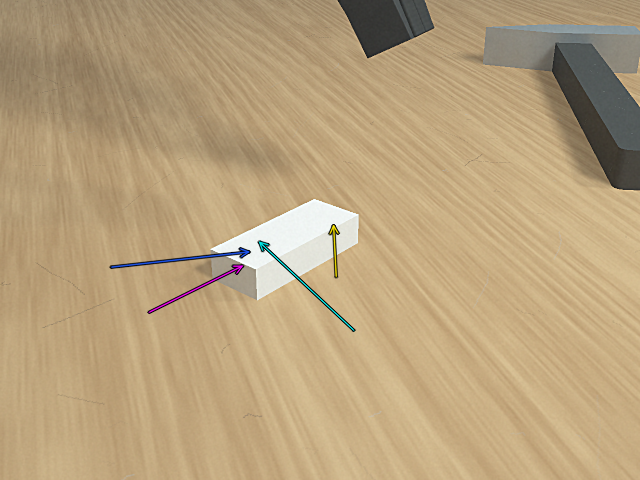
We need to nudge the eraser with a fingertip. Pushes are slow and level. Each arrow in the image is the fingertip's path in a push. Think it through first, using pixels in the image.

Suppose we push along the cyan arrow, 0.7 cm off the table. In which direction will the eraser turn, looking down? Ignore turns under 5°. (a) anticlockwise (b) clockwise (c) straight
Center of mass: (287, 245)
Path: (353, 330) to (259, 242)
Looking along the push, its line passes 0.9 cm left of the center of mass.
Pushing on the left turns it clockwise.
Answer: b
